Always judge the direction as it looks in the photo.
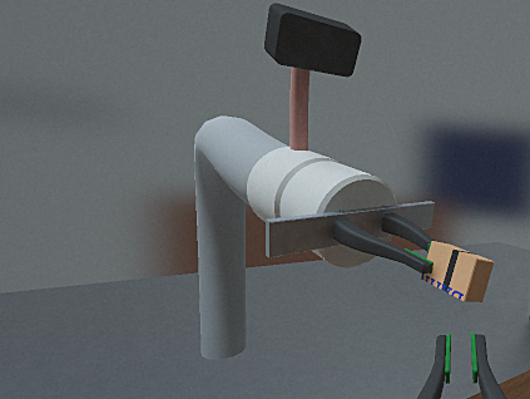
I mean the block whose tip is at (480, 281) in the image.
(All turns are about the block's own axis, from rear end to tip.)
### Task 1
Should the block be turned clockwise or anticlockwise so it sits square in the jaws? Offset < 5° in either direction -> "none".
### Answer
anticlockwise

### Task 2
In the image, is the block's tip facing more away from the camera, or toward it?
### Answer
toward

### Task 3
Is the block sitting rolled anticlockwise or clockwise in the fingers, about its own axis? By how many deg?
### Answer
17° clockwise
